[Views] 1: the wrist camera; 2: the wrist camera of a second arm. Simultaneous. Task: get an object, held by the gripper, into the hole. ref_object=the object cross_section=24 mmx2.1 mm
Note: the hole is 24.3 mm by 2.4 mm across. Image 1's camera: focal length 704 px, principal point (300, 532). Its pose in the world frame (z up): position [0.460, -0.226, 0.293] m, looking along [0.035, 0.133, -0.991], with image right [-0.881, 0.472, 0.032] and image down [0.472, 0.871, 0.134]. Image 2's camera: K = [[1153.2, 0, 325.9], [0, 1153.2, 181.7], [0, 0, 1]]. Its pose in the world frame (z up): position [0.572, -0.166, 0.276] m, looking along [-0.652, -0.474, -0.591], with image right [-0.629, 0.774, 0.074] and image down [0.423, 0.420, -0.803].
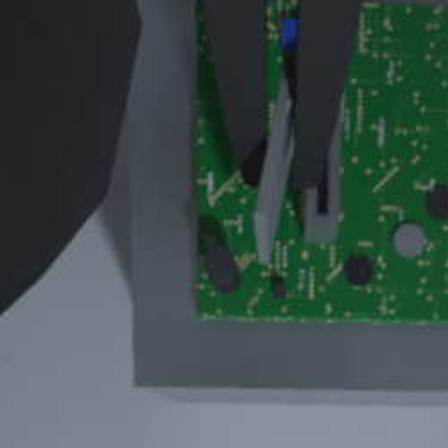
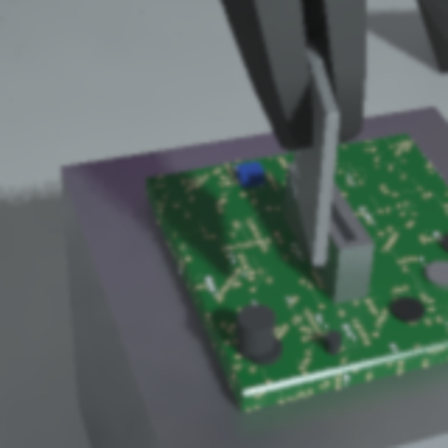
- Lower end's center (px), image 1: (276, 204)
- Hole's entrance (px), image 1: (323, 152)
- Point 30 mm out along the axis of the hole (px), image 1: (335, 79)
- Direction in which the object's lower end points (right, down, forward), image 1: [-0.03, -0.13, 0.99]
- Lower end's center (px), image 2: (308, 223)
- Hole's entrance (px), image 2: (328, 202)
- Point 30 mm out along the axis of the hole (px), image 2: (340, 73)
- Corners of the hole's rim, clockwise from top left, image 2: (301, 168), (312, 167), (358, 238), (346, 240)
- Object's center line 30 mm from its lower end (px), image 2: (319, 85)
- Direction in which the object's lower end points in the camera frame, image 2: [-0.07, 0.80, 0.59]
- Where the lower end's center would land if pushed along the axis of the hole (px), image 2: (305, 249)
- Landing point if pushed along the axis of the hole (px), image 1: (276, 214)
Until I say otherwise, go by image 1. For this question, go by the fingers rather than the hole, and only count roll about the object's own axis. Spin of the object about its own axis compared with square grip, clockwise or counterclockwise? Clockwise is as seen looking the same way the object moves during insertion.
Clockwise
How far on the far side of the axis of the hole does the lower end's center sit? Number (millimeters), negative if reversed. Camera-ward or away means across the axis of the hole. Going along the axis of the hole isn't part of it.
-13
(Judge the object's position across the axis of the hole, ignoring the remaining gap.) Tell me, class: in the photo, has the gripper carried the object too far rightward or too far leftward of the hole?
It has carried it too far leftward.
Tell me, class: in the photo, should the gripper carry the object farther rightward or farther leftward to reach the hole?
It should carry it farther rightward.
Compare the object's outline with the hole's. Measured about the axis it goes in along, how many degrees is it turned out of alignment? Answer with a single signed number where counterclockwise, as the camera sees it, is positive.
-12 degrees
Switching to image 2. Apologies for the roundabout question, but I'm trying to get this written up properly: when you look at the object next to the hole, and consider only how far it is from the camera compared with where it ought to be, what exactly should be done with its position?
Move it farther from the camera
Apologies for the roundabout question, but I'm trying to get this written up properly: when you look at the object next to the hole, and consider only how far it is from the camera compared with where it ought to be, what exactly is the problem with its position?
It's too close to the camera
